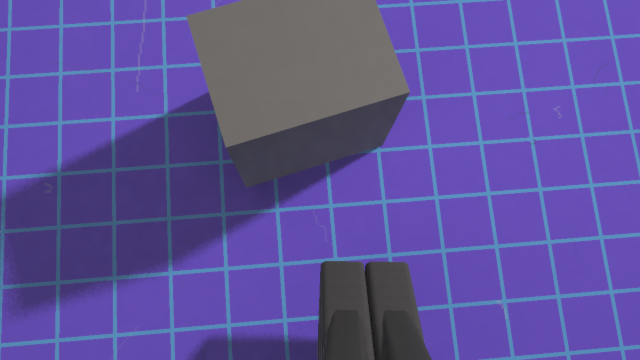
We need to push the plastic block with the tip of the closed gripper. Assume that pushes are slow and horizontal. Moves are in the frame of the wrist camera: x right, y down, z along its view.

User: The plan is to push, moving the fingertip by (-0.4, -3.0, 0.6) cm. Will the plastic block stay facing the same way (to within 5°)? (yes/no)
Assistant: no
